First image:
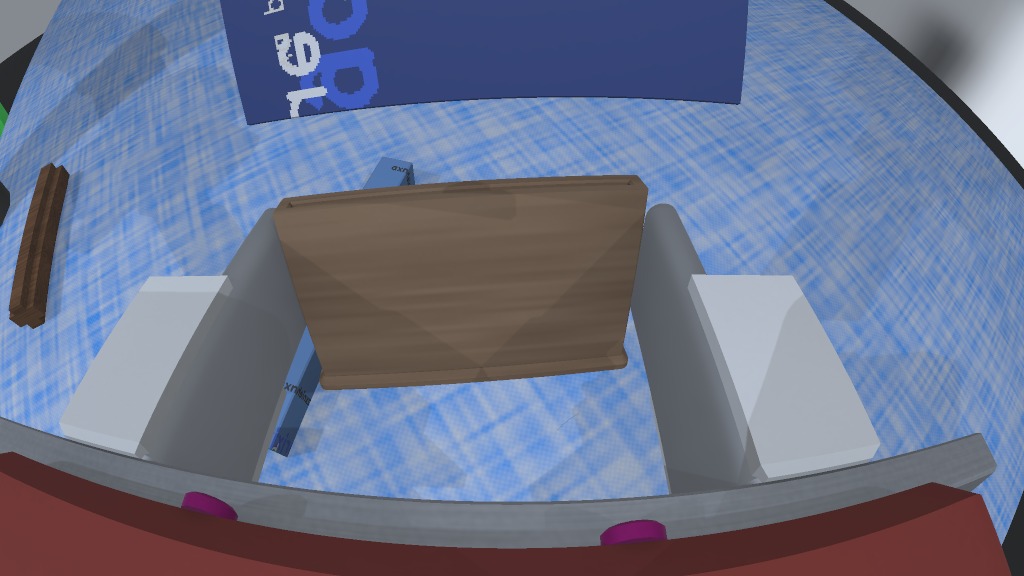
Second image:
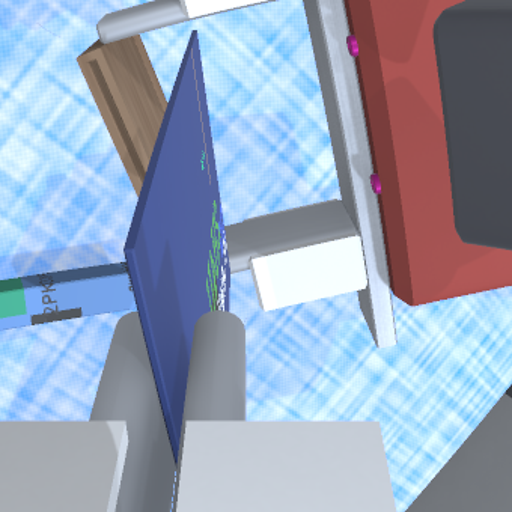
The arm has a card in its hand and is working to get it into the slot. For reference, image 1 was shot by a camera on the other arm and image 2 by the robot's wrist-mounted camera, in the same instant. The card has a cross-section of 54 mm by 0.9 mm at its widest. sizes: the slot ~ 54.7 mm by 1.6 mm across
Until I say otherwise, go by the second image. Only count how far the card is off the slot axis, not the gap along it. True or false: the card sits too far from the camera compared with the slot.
False

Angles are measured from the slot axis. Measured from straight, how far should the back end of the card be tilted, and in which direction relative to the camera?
3°, toward the camera

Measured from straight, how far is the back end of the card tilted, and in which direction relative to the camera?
3°, away from the camera

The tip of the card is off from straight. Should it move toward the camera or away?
away

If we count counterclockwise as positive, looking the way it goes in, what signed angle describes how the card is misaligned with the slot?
-13°

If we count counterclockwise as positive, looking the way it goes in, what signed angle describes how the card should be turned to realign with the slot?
13°

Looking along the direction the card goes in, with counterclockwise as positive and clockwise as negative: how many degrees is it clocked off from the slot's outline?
-13°

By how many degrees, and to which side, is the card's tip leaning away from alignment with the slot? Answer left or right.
2 degrees, left

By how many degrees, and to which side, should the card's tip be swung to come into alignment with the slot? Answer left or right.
2 degrees, right

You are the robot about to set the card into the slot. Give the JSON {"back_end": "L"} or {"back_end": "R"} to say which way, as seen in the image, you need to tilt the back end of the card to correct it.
{"back_end": "L"}

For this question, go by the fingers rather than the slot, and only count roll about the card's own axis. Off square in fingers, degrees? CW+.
-6°

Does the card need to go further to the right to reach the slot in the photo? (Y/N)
N

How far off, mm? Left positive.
-14.7 mm
